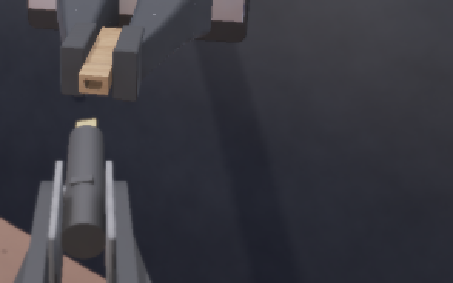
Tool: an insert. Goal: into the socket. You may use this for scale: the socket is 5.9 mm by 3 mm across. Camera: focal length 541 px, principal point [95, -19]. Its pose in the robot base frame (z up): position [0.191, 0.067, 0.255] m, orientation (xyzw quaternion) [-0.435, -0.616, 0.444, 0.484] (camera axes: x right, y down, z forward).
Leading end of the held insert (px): [86, 123]
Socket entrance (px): [93, 84]
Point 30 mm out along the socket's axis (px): [70, 138]
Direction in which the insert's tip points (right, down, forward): [0.00, -0.30, 0.96]
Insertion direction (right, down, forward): [0.19, -0.27, 0.94]
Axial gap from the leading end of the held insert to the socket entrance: 19.1 mm
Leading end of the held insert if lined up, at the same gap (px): [79, 116]
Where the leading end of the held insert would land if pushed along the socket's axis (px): [99, 91]
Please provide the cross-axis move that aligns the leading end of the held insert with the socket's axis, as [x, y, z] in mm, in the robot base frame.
[0.3, -2.4, 1.6]
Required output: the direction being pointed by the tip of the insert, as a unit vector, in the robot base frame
[-0.97, -0.19, 0.16]
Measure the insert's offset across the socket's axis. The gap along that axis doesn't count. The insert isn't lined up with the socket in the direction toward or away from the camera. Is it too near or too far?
Too far
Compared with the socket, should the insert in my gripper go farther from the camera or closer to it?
It should go closer to the camera.
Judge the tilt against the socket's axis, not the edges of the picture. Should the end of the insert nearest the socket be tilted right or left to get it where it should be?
right
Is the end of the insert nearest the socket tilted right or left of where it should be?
left
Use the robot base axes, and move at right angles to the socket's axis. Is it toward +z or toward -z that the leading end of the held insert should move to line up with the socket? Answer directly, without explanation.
+z
